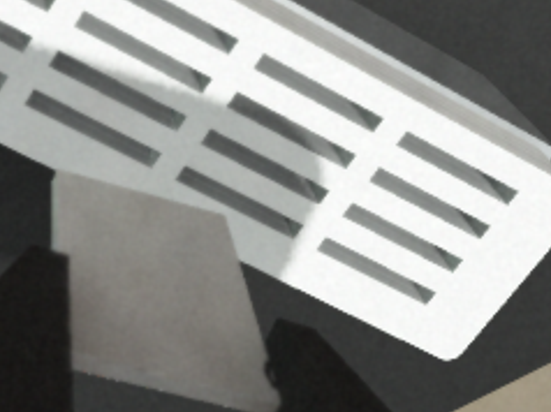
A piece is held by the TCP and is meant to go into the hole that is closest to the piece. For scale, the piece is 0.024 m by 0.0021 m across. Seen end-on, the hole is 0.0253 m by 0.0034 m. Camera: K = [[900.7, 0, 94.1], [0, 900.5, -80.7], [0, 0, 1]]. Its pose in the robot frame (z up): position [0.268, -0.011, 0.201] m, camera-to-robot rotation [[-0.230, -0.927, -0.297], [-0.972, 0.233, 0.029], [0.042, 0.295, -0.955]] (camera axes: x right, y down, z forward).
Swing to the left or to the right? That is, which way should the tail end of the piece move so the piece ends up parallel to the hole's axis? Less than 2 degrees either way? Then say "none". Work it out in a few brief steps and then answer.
Leading end at (139, 197)
30 mm back along its center line: (165, 369)
If it were straight, that would be at (165, 369)
The difference has a component of 0.0 px to the left
At about 9.73 px/mm, that's 0.0 / 9.73 = 0.0 mm
Its tail end leans asin(0.0 / 30) = 0° that way
Answer: none
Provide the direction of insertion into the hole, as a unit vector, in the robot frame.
[0.00, 0.00, -1.00]
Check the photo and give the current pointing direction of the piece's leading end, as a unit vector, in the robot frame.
[0.00, 0.00, -1.00]
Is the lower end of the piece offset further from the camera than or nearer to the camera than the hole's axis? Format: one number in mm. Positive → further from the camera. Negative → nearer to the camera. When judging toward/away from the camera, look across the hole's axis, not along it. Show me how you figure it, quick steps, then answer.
Leading end at (139, 197), hole at (118, 91)
Gap along the axis ≈ 31.8 mm
Pushed straight in, it lands at (122, 86)
Its miss has a component of 4.6 px nearer to the camera
Scale that way ≈ 5.33 px/mm
Offset = 4.6 / 5.33 = 0.9 mm
Answer: -0.9
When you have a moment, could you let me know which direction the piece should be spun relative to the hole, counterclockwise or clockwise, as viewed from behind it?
Clockwise
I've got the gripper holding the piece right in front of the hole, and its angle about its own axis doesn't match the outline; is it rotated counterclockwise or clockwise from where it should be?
It's rotated 12° counterclockwise from where it should be.
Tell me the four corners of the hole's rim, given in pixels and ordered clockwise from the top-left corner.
(58, 49), (187, 116), (176, 131), (48, 66)
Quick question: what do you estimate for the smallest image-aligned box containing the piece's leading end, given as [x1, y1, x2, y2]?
[52, 167, 224, 226]
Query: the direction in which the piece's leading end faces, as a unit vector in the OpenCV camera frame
[-0.04, -0.29, 0.95]
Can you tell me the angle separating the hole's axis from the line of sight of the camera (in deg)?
28
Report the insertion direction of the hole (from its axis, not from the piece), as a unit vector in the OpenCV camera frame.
[-0.04, -0.29, 0.95]
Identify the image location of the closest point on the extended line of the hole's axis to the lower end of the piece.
(134, 204)
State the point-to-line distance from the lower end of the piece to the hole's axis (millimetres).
1.2
